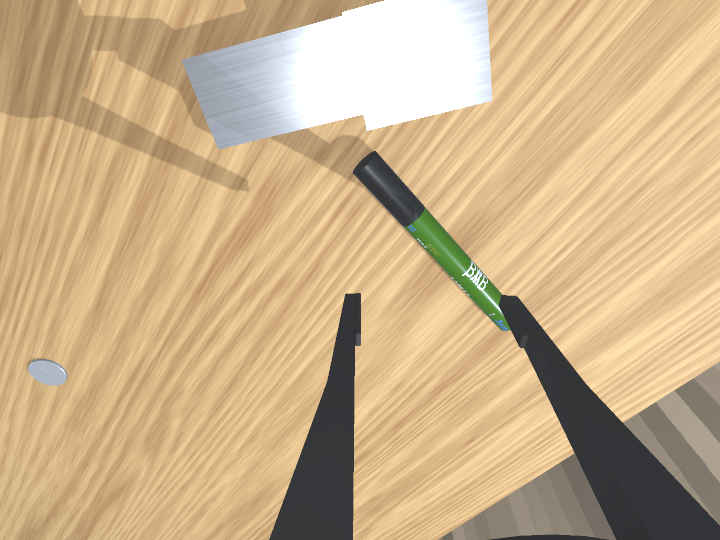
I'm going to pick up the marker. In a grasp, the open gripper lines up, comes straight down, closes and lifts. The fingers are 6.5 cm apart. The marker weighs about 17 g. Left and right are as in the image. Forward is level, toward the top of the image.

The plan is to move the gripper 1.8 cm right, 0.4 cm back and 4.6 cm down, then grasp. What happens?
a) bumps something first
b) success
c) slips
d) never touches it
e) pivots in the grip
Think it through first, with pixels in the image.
Open fingertips: (391, 256) and (504, 258)
Their height above the table: 1.3 cm
Way in: clear.
The fingers overlap it by 0.3 cm from their tips.
They meet a corner or a slope.
That's too steep for friction to hold.
Answer: c

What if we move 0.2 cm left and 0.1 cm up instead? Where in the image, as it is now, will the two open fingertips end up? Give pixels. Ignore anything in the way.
(356, 299) and (496, 301)

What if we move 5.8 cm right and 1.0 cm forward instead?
(488, 280) and (630, 282)

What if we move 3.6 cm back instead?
(361, 355) and (487, 357)

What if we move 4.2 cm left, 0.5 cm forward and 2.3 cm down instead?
(277, 263) and (405, 265)

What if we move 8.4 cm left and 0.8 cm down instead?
(186, 288) and (321, 290)

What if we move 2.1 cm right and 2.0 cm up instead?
(410, 326) and (562, 327)

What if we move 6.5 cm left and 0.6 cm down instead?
(224, 290) and (360, 292)

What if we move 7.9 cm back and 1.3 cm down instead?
(360, 394) and (468, 395)
